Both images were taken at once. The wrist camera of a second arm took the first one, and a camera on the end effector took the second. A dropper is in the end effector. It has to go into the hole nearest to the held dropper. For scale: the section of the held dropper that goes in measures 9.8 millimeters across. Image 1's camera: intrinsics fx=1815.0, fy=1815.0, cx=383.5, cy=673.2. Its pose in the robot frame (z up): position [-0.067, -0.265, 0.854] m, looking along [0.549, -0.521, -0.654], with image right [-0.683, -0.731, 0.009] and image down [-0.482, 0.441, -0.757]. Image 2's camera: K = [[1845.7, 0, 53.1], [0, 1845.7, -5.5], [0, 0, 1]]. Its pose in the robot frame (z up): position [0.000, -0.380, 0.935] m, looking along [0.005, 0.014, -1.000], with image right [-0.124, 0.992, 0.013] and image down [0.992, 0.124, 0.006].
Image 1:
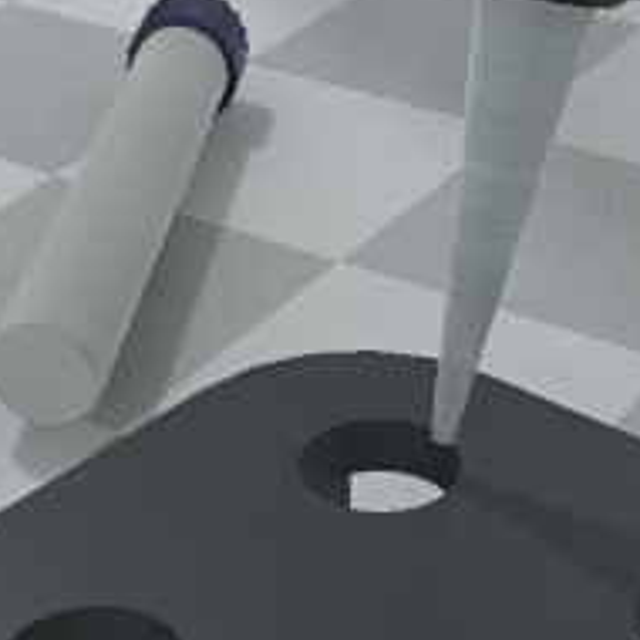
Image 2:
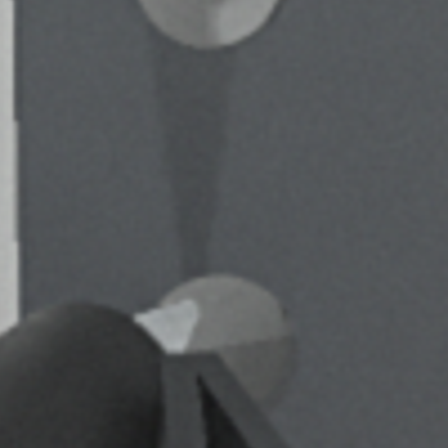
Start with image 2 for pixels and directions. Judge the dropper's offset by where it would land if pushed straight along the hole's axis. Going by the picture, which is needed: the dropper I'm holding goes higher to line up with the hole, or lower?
lower
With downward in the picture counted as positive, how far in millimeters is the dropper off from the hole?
-4.5 mm
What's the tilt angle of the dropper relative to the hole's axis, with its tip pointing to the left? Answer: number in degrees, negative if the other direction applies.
-16.1
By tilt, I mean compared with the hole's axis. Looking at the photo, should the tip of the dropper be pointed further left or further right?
It should be pointed further left.
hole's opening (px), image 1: [379, 463]
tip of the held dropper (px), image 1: [441, 439]
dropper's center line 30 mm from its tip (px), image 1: [516, 97]
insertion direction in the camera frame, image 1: [-0.01, 0.76, 0.65]
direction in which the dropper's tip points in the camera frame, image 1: [-0.19, 0.86, 0.47]
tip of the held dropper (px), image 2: [189, 311]
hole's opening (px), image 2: [219, 353]
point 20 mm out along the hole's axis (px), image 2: [244, 402]
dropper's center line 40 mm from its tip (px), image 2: [81, 407]
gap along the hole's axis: 2.9 mm
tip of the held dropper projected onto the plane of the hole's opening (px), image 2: [186, 306]
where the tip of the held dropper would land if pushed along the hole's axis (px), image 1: [440, 466]
